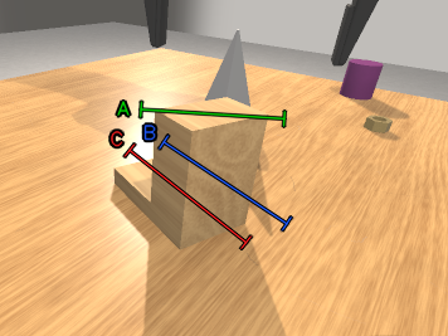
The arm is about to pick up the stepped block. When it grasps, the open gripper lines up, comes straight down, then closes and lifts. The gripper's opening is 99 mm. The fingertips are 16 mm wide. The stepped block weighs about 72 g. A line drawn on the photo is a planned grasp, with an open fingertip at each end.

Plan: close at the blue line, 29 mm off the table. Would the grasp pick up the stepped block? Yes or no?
Yes
